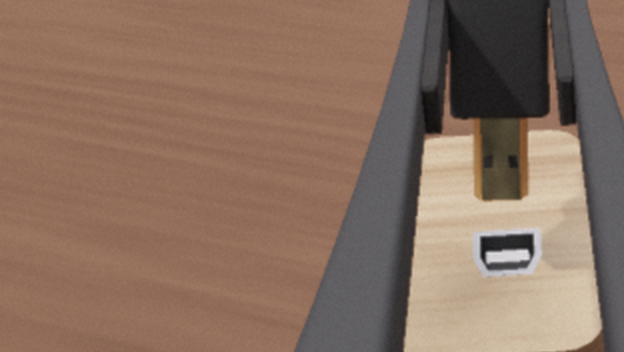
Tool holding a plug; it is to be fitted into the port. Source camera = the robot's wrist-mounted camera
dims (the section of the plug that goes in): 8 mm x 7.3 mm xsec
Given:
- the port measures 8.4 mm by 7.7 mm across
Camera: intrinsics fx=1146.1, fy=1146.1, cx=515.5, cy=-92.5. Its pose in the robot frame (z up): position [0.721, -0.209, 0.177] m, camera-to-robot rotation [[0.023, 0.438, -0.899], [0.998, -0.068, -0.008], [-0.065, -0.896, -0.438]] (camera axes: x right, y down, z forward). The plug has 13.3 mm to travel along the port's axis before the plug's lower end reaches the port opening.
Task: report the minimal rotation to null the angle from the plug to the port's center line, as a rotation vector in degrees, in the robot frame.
[3, 27, 0]
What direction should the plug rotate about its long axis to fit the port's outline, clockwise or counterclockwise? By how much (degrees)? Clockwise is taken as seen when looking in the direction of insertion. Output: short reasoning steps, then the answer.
Across its tip, its midline runs from (474, 196) to (529, 195)
Matched to the port, that would run from (474, 196) to (529, 195)
So it's rolled about 0°
Answer: 0°
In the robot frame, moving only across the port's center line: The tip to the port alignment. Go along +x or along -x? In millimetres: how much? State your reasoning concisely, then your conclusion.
Move right ≈ 0.1 mm, along [-0.05, 1.00, 0.00]
Move to the far side ≈ 2.7 mm, along [-1.00, -0.05, 0.00]
x: 0.1 × -0.05 + 2.7 × -1.0 = -2.7 mm
Answer: -x, 2.7 mm
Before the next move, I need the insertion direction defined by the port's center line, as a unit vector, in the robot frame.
[0.00, 0.00, -1.00]
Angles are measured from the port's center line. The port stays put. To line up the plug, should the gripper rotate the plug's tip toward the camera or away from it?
Rotate the tip 27° away from the camera.
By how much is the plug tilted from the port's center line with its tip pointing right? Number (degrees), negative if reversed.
-4
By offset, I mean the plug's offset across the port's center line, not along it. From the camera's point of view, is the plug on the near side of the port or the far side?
The near side.
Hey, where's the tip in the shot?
(501, 195)
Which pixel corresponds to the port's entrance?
(507, 252)
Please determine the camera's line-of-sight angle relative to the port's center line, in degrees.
47°
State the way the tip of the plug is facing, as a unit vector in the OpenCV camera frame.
[0.02, 1.00, -0.01]
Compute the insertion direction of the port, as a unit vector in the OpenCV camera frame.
[0.06, 0.90, 0.44]
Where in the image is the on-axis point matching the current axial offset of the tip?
(501, 183)
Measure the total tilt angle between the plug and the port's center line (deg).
27°
